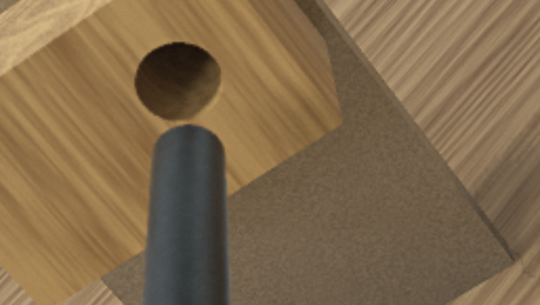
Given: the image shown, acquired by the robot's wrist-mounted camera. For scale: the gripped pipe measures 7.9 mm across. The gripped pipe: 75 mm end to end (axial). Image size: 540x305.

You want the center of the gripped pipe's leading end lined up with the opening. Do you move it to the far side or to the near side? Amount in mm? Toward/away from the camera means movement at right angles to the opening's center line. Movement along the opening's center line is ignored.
Far side, 0.5 mm
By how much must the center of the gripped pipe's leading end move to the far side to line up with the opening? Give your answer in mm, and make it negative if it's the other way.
0.5
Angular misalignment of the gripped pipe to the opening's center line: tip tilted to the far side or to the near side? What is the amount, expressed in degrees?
0°
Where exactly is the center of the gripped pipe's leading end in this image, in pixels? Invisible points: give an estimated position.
[188, 157]
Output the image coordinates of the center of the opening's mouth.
[178, 82]
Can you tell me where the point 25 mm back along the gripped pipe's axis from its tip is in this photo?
[186, 299]
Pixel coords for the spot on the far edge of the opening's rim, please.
[178, 121]
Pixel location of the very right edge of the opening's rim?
[223, 82]
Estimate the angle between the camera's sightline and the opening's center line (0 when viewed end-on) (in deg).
27°
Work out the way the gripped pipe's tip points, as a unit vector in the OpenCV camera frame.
[-0.01, -0.36, 0.93]
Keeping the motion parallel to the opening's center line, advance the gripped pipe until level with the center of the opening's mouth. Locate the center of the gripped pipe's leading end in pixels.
[189, 78]
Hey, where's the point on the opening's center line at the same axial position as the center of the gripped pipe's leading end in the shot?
[177, 161]
